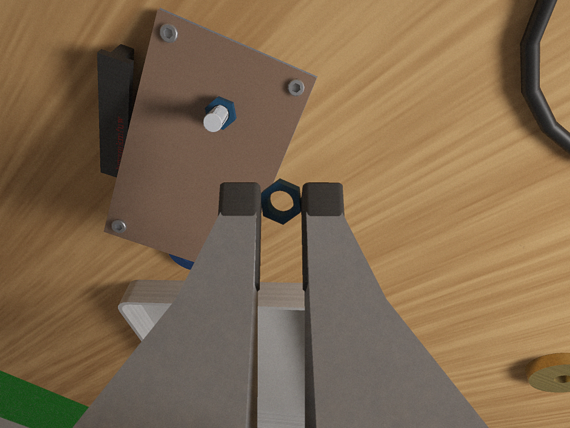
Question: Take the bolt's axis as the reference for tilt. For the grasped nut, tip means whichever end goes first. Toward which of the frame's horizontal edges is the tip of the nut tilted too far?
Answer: Toward the bottom edge

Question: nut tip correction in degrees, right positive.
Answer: -7.4

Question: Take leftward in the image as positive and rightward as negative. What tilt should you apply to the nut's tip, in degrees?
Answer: 7.4°

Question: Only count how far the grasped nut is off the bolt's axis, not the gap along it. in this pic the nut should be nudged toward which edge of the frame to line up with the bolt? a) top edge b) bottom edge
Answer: a

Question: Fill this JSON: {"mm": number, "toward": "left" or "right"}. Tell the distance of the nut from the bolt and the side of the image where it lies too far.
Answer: {"mm": 21.7, "toward": "right"}

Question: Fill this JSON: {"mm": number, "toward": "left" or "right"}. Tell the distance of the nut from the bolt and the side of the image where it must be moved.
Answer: {"mm": 21.7, "toward": "left"}

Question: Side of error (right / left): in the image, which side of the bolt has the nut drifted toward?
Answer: Right
